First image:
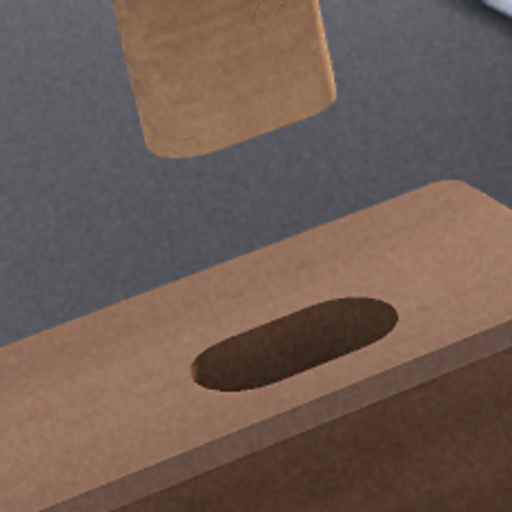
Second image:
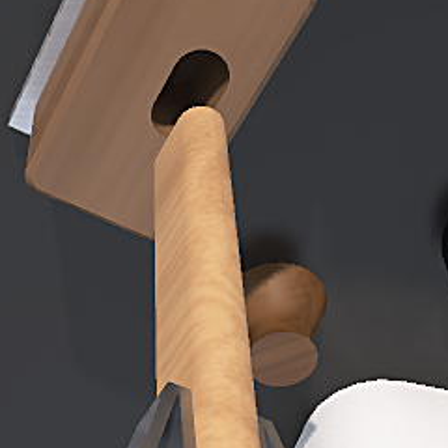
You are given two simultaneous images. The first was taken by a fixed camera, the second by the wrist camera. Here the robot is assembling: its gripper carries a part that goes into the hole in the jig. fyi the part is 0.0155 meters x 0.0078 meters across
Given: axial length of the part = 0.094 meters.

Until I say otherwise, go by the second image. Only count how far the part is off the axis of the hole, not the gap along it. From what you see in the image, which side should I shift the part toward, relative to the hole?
The right

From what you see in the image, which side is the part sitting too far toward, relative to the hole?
The left

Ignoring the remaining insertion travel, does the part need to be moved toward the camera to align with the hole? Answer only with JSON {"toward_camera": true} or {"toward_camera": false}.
{"toward_camera": false}
